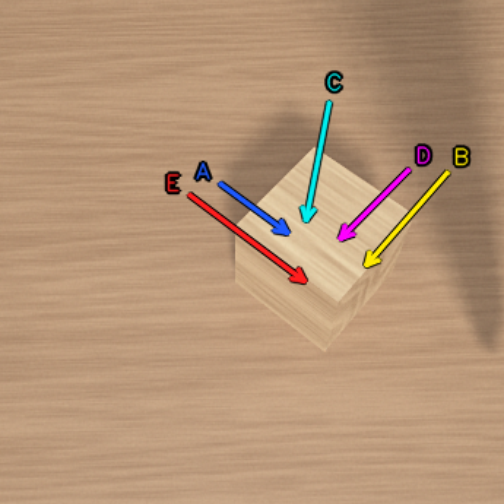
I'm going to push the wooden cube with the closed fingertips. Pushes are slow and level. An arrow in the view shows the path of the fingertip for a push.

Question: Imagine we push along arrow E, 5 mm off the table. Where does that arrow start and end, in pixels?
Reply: From [189, 195] to [304, 281]

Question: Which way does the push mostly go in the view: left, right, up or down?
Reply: right

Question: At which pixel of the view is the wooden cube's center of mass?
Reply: [319, 250]

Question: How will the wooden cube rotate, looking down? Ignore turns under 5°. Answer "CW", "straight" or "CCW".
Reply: CCW
